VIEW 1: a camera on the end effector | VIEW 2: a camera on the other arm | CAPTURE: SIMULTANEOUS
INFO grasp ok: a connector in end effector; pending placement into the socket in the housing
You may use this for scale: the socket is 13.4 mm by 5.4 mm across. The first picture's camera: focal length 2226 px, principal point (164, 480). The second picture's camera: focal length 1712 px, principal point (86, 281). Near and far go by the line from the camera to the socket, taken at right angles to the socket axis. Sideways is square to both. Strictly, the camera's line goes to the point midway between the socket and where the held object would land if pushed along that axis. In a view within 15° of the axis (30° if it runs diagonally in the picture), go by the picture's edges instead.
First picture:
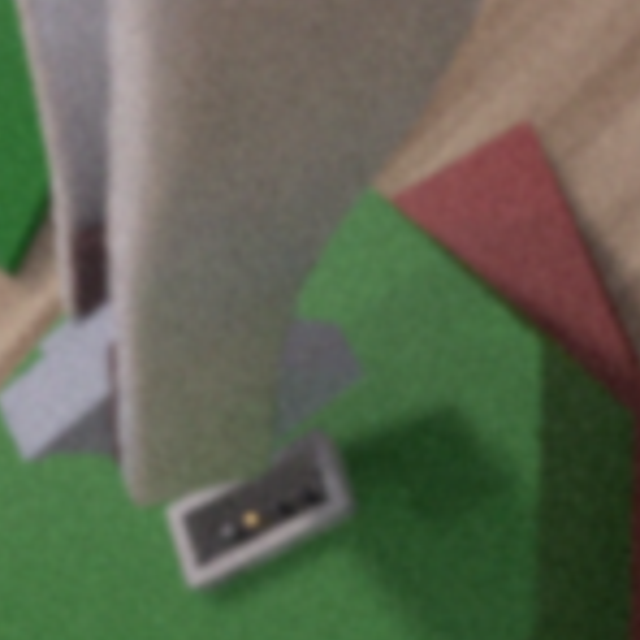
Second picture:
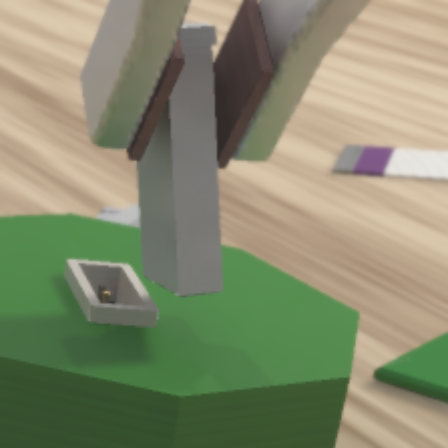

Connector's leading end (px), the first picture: (296, 392)
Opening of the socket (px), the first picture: (254, 507)
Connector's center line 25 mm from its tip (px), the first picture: (106, 377)
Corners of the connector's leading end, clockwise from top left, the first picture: (228, 410), (340, 323), (367, 374), (253, 460)
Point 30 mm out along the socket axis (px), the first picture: (48, 407)
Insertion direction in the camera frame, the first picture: [0.53, 0.25, 0.81]
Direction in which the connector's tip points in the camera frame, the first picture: [0.60, 0.01, 0.80]
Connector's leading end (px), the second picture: (181, 285)
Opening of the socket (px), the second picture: (111, 284)
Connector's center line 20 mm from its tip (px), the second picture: (172, 104)
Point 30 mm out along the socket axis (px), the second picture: (155, 27)
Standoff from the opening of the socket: 3.4 mm
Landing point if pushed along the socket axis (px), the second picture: (176, 313)
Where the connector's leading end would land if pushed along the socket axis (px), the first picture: (316, 404)

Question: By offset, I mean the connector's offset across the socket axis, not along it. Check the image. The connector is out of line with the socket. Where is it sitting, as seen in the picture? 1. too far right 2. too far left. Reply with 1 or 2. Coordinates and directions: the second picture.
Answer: 1

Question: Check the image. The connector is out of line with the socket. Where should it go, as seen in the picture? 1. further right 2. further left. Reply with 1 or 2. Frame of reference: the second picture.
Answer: 2

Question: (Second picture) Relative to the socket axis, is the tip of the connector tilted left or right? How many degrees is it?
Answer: Right, 13°

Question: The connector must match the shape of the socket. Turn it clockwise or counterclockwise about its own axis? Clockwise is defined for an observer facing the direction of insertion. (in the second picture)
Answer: Clockwise

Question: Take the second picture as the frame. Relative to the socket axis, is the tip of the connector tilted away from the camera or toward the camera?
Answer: Toward

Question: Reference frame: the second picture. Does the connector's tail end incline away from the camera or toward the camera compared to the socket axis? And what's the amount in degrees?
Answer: Away, 6°

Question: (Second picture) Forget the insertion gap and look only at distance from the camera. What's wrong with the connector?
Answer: Too close to the camera.

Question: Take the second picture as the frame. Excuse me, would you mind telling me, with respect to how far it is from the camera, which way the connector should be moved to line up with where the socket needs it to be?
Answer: Farther from the camera
